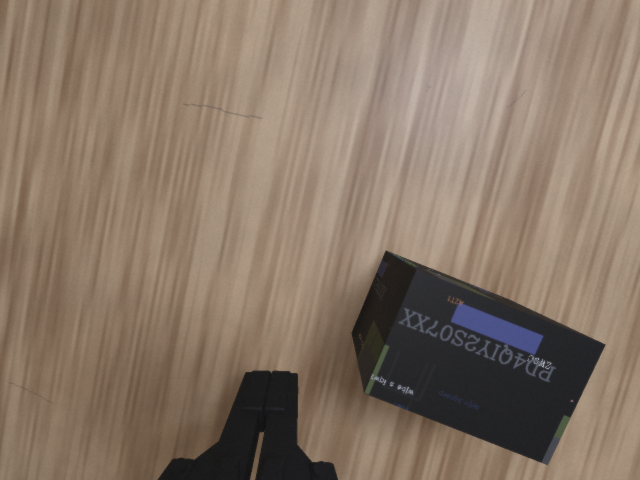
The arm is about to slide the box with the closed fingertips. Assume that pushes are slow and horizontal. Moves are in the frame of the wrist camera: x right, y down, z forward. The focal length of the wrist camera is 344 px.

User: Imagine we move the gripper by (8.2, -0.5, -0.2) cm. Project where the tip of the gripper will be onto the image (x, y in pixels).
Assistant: (467, 372)

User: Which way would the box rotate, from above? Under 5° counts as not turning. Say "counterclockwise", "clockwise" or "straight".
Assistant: counterclockwise

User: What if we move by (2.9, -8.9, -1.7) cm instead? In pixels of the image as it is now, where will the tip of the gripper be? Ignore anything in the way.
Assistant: (343, 162)

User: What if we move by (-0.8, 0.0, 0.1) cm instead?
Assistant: (254, 380)
